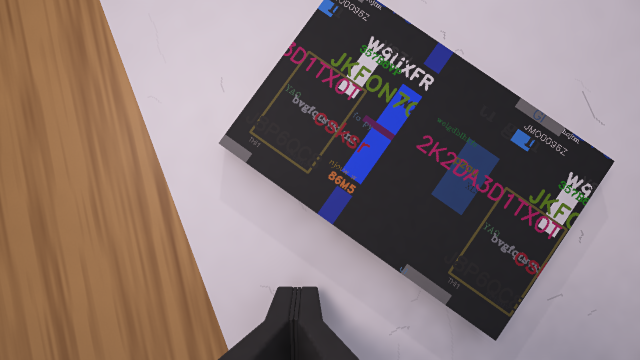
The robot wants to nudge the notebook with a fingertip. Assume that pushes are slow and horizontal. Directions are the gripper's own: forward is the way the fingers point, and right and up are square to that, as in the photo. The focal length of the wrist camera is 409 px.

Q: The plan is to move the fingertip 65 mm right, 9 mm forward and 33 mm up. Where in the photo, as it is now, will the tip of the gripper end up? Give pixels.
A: (452, 225)

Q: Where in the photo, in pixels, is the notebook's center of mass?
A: (412, 154)

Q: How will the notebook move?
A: It slides, and turns counterclockwise by about 25° (seen from above).

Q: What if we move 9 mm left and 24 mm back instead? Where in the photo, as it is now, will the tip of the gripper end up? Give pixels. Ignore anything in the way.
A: (268, 344)
